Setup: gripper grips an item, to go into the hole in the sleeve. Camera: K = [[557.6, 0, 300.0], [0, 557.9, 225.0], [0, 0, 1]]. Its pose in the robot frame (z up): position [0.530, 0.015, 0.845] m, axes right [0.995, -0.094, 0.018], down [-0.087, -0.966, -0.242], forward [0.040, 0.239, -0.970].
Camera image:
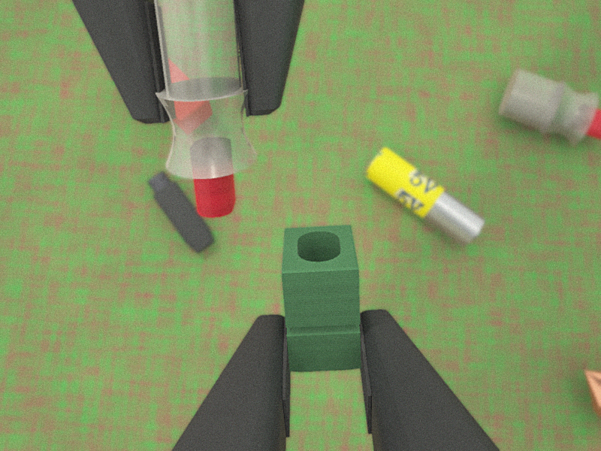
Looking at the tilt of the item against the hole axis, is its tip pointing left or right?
Left
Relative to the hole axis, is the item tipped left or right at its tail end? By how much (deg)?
Right, 2°
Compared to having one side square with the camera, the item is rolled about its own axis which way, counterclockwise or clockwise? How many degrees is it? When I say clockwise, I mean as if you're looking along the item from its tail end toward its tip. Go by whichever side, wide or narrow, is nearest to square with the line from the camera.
Clockwise, 10°
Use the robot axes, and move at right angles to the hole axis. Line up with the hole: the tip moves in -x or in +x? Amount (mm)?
+x, 19.9 mm
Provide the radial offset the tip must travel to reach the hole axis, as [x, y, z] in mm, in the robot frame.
[19.9, -12.0, 14.5]
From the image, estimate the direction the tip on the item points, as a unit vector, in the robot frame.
[-0.03, -0.78, -0.62]
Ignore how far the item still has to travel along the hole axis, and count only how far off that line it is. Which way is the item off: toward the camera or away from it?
Away from the camera, 19.4 mm.
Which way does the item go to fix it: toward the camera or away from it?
Toward the camera, 19.4 mm.
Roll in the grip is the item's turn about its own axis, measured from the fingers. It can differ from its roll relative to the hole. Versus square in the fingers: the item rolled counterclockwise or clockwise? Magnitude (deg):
0°
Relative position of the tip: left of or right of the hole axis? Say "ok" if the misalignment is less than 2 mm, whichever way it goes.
Left
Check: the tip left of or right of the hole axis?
Left
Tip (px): (217, 207)
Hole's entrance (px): (318, 245)
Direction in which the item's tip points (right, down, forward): [0.03, 0.91, 0.42]
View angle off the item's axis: 68°
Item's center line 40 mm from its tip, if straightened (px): (189, 8)
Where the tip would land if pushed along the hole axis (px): (218, 213)
